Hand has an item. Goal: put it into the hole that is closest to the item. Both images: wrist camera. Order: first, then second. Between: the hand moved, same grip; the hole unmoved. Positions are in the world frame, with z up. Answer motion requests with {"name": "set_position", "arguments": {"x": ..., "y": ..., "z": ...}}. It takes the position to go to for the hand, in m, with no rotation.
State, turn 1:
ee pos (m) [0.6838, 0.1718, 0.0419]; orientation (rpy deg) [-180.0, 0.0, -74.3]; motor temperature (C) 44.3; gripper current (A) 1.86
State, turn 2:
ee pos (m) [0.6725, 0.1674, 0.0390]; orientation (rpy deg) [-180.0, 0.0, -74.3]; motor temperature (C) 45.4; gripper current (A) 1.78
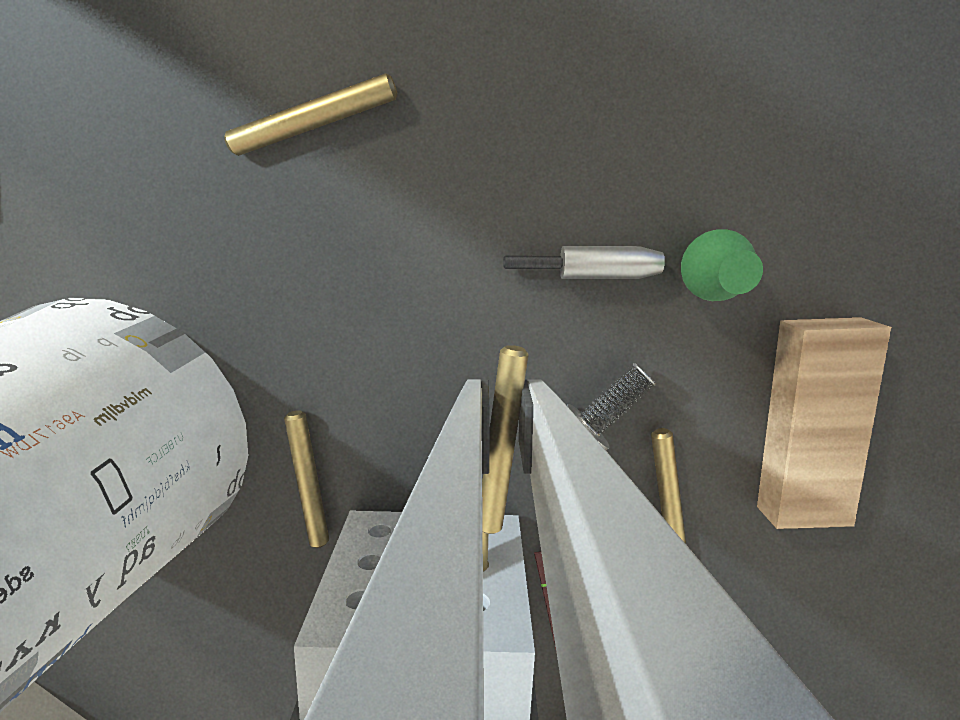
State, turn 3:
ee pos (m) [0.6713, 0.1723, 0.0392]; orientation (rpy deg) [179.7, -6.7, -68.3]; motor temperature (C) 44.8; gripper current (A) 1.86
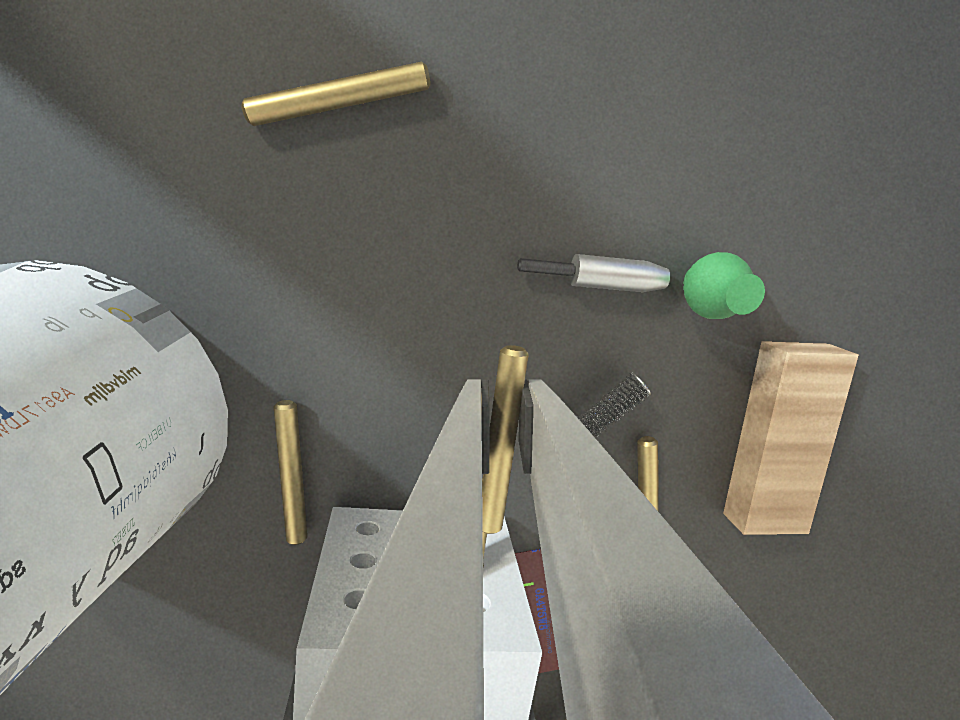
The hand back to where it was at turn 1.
{"name": "set_position", "arguments": {"x": 0.6838, "y": 0.1718, "z": 0.0419}}
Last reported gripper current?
1.86 A
